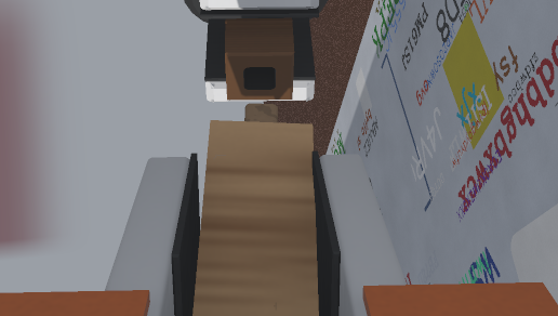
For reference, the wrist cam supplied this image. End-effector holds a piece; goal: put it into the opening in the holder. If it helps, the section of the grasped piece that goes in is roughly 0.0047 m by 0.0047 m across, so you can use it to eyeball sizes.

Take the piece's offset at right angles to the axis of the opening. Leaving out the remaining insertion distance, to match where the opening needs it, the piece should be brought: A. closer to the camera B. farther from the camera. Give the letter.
B

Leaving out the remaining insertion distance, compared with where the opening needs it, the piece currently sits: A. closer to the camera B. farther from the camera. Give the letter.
A

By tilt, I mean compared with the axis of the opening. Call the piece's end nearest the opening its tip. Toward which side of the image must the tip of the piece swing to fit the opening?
Left

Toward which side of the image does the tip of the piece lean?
Right
